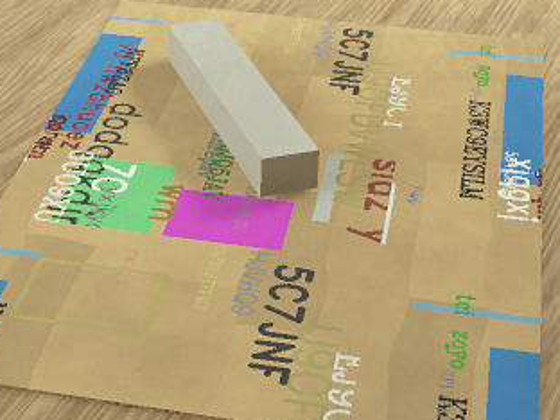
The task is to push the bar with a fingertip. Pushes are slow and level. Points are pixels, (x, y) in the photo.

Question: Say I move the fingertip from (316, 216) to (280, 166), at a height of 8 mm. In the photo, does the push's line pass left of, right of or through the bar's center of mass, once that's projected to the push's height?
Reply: Through it

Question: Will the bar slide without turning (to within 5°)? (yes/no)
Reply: yes
